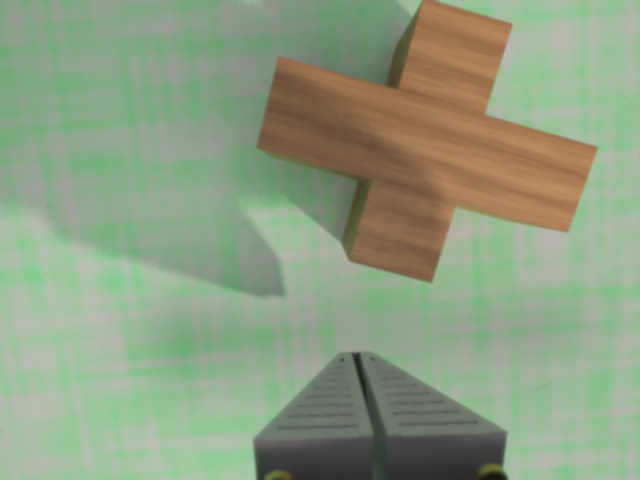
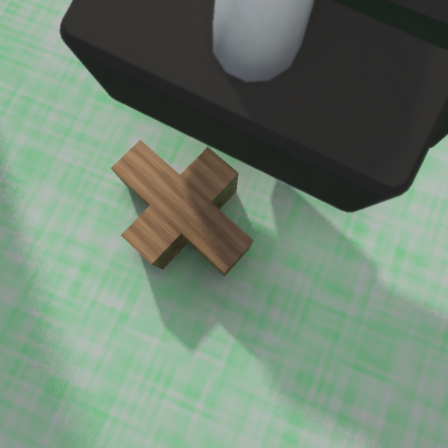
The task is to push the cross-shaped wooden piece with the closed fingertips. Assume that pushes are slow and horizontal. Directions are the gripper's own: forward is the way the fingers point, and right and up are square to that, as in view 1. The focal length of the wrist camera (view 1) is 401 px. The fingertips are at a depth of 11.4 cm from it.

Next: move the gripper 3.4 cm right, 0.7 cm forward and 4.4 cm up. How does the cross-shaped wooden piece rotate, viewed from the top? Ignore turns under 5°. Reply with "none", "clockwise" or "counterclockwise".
counterclockwise

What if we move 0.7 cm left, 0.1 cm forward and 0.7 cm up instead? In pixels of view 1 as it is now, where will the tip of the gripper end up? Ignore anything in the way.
(328, 347)

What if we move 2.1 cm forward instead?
(348, 333)

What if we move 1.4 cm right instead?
(403, 368)

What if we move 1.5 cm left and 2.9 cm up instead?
(298, 276)
